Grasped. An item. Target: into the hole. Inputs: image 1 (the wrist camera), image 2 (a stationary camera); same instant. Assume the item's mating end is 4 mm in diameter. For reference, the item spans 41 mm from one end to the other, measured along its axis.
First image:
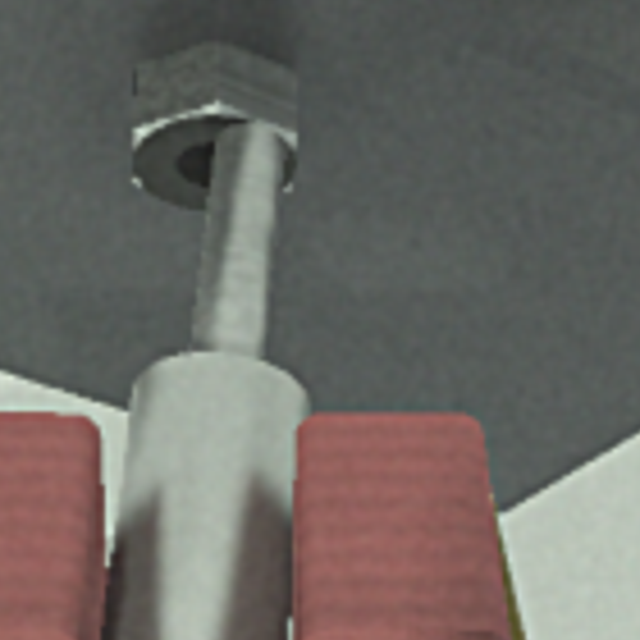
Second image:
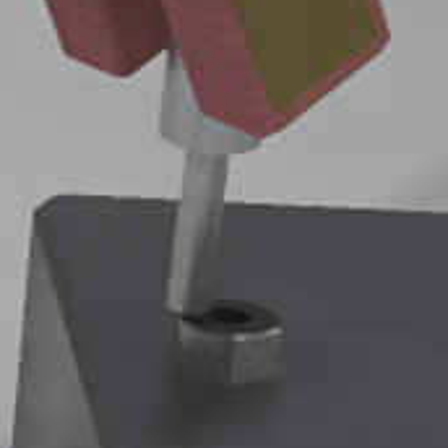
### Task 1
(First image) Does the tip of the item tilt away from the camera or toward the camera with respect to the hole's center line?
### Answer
Away
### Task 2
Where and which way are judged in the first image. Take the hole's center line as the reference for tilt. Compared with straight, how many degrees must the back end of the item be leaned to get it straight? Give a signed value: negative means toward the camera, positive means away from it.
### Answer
+3°
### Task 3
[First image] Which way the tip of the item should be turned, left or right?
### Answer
It should be turned to the left.
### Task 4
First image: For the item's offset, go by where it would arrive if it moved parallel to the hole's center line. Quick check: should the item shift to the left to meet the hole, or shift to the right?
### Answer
It should shift to the left.
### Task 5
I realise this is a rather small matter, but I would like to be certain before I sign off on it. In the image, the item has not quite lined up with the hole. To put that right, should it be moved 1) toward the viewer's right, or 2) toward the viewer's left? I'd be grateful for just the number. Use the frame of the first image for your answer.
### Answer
2
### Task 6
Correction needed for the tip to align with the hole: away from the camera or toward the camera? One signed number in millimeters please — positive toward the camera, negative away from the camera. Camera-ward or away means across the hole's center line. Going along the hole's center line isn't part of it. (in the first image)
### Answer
-3.1
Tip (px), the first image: (251, 137)
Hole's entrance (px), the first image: (214, 164)
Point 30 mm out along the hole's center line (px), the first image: (207, 635)
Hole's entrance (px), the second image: (227, 316)
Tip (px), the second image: (187, 311)
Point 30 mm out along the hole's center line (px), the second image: (261, 6)
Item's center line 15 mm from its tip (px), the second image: (206, 163)
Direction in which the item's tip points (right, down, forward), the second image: [-0.06, 0.90, 0.43]
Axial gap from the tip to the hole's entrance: 0.3 mm
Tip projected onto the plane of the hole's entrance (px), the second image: (187, 313)
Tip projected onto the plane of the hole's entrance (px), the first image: (251, 133)
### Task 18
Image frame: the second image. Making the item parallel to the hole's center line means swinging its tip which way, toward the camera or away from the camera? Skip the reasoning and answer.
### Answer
Toward
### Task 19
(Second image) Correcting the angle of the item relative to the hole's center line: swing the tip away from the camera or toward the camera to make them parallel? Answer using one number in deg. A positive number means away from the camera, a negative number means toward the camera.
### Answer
-6
